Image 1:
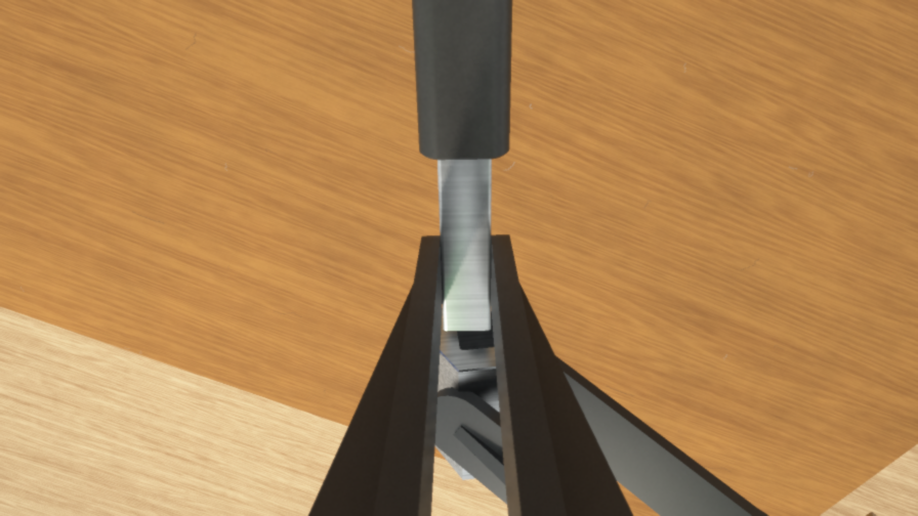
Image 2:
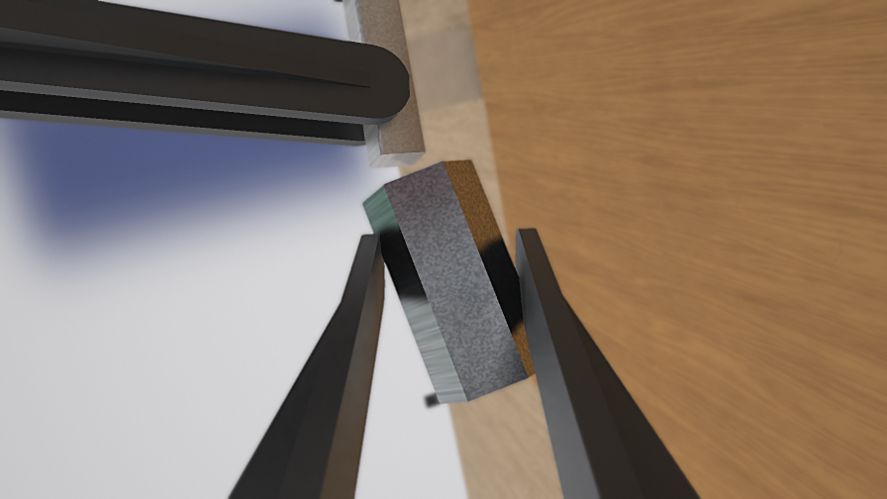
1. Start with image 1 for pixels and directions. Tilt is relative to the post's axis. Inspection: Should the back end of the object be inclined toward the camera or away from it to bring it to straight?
The back end should be inclined 12° toward the camera.

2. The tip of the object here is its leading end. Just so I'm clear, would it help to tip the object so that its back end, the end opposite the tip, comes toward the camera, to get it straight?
Yes

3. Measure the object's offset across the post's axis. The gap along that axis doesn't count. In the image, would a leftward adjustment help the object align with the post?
Yes

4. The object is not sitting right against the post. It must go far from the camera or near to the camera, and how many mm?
Near to the camera, by 2.2 mm.
